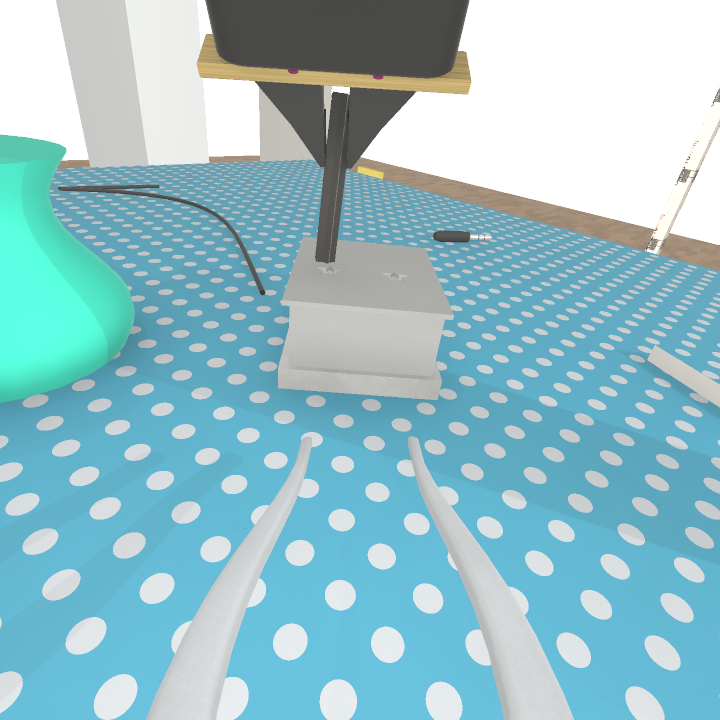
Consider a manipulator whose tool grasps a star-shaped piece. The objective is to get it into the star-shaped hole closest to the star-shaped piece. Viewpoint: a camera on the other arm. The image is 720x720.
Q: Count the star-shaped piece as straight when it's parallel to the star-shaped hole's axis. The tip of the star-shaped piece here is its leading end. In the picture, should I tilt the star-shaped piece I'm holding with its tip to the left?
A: No
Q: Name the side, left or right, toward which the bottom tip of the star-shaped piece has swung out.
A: left
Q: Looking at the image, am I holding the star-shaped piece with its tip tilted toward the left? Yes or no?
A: Yes
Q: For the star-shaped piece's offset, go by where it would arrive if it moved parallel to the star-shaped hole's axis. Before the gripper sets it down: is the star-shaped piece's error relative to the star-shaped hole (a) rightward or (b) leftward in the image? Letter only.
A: b
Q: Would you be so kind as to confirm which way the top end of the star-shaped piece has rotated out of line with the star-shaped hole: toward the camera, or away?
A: Away
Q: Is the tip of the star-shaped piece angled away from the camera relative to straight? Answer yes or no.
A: no
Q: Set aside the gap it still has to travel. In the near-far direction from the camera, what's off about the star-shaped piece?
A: It's too near the camera.
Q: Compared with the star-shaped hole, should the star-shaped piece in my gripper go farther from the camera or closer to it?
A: It should go farther from the camera.
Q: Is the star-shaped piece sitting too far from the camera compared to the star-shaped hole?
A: No
